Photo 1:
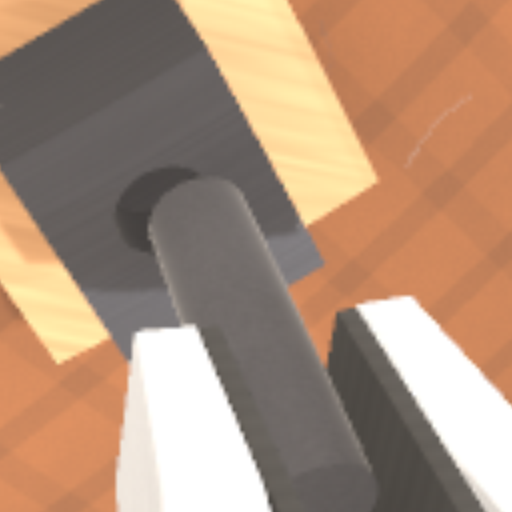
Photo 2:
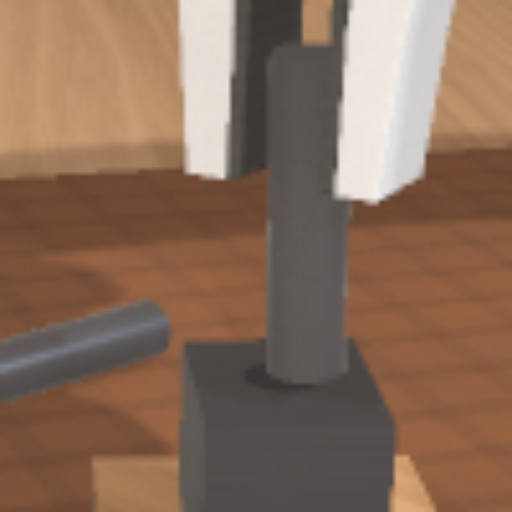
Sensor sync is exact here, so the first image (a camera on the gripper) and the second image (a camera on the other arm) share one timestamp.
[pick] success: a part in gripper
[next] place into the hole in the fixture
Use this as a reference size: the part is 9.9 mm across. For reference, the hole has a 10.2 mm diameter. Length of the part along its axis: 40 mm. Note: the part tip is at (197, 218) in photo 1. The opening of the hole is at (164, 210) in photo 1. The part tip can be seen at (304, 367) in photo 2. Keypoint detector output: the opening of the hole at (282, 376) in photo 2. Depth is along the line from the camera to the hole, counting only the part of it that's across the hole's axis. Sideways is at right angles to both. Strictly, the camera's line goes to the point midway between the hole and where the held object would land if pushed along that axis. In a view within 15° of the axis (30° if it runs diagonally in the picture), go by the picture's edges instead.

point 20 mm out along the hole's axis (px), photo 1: (214, 326)
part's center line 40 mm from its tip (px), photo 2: (312, 55)
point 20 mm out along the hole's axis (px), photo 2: (289, 224)
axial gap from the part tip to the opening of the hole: 1.8 mm
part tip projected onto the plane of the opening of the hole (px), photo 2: (304, 381)
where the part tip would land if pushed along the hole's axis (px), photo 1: (193, 209)

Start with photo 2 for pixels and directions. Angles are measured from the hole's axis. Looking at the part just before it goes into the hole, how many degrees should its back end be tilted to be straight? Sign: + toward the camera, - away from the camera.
-2.8°

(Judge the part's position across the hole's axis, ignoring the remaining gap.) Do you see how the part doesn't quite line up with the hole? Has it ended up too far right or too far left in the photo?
It's ended up too far right.

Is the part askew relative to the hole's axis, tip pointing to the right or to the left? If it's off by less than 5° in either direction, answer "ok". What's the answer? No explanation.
ok

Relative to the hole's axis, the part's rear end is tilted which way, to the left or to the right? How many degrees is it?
left, 1.4°

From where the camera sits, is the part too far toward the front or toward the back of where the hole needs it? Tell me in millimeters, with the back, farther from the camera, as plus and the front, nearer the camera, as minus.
-1.3 mm
